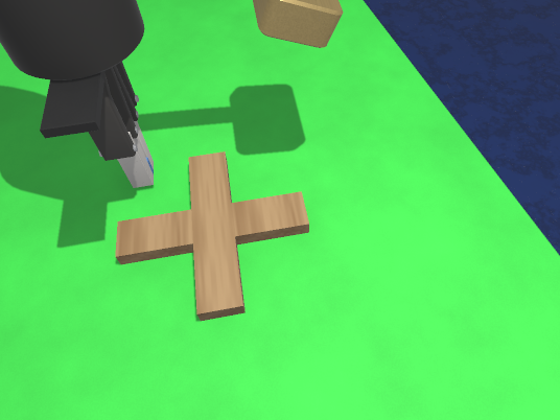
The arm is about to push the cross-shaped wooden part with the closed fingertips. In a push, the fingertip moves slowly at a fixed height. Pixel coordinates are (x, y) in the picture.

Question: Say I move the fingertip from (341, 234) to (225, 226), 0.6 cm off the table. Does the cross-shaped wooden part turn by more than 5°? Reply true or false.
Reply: true
